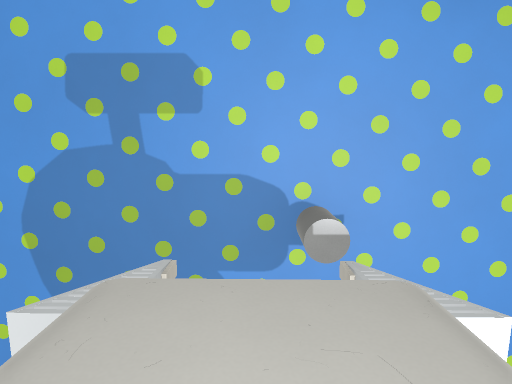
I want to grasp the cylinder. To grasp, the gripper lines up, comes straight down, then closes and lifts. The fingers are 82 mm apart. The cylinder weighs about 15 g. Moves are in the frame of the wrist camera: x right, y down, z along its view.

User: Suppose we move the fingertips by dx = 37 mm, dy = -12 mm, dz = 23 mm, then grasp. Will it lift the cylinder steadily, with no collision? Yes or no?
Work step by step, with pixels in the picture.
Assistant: Open fingertips: (251, 237) and (393, 238)
Their height above the table: 21 mm
Way in: clear.
The fingers overlap it by 14 mm from their tips.
Width at the pads: 24 mm
Once gripped, the pads press on it head-on.
Weight: about 15 g
Center of mass: (320, 232), 2 mm horizontally from the middle of where it's gripped
The pads can hold that.
Answer: Yes
